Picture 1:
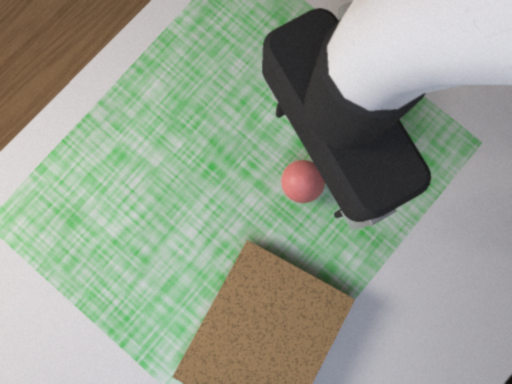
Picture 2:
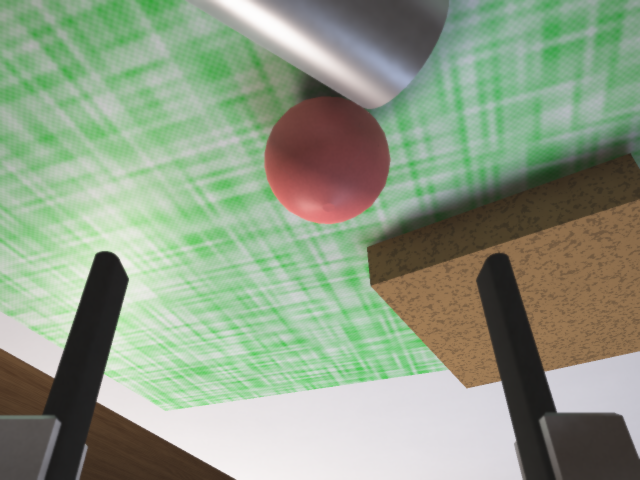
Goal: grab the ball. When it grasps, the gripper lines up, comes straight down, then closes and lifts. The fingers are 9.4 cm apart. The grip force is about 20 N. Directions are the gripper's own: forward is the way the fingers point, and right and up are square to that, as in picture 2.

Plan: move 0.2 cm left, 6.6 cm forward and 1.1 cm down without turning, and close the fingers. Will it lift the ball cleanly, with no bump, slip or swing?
Yes
